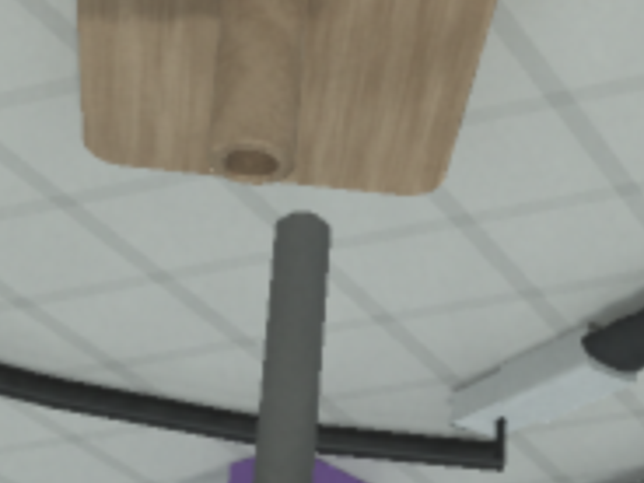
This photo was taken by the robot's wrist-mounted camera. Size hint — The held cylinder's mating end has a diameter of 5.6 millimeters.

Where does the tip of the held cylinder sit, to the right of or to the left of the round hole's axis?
right
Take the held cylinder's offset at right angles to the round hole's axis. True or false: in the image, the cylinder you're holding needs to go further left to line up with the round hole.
True
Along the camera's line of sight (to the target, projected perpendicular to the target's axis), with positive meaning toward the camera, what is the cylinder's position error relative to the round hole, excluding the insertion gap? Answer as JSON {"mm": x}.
{"mm": 10.6}
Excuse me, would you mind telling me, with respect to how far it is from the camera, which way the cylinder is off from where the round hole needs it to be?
Too near the camera
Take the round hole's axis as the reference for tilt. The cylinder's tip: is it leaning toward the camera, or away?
away
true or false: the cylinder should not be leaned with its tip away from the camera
true
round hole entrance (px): (250, 164)
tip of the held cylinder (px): (303, 220)
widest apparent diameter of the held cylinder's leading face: 36 px
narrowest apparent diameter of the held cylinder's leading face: 19 px
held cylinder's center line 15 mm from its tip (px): (293, 352)
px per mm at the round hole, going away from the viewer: 4.6
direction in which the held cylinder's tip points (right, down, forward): [0.00, -0.89, 0.45]
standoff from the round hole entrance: 11.9 mm
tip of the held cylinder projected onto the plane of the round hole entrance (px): (310, 118)
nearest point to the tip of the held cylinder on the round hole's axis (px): (242, 263)
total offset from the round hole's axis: 12.1 mm
